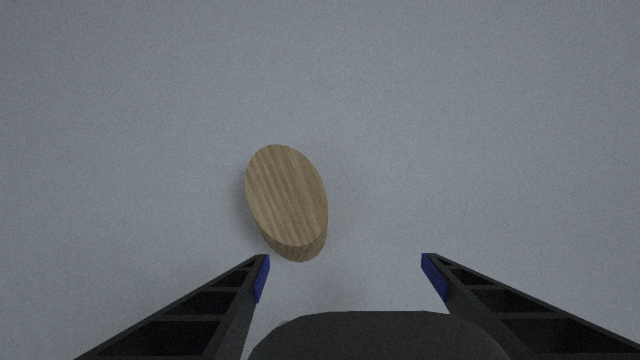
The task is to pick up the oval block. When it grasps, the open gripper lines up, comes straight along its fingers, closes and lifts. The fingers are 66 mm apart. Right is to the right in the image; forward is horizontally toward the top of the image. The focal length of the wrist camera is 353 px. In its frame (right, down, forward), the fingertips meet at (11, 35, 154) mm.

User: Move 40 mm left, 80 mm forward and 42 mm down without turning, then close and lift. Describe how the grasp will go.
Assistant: It slips out of the fingers as they lift.

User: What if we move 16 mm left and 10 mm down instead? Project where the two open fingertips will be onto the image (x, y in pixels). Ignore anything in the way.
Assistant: (237, 267) and (380, 266)

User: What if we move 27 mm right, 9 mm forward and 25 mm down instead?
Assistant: (331, 258) and (460, 257)
